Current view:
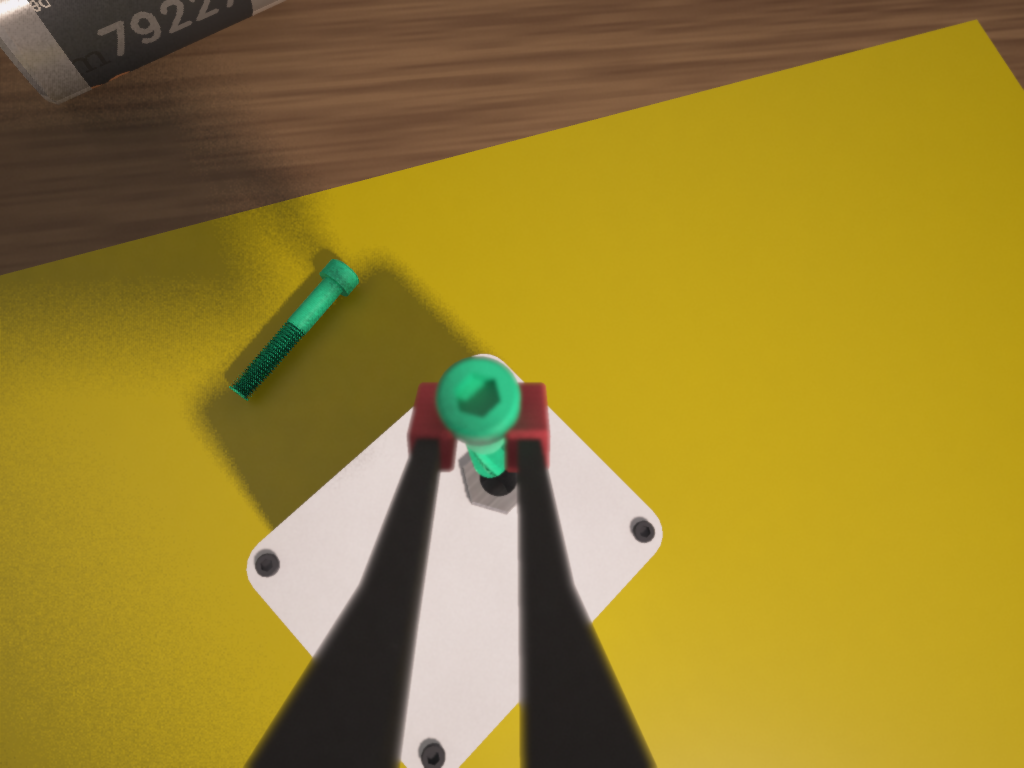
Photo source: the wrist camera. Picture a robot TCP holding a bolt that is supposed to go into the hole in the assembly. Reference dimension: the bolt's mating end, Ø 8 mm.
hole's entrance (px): [498, 476]
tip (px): [489, 460]
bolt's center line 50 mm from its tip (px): [479, 406]
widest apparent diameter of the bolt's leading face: 34 px
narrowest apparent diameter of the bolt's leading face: 33 px
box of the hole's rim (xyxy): [479, 457, 518, 496]
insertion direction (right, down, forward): [-0.08, 0.29, 0.95]
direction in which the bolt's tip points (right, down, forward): [0.00, 0.28, 0.96]
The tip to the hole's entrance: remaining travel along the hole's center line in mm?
Unclear from nearly end-on: probably 0 to 14 mm. A side view would settle it.
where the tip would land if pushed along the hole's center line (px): [487, 469]
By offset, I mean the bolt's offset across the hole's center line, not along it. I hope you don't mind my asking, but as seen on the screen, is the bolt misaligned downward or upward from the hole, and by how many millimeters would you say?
Upward, 1.8 mm
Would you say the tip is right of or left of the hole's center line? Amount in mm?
left, 2.8 mm
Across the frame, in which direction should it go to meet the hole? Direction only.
right
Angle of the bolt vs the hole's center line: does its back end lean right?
no
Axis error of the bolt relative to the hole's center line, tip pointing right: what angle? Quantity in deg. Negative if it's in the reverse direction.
5
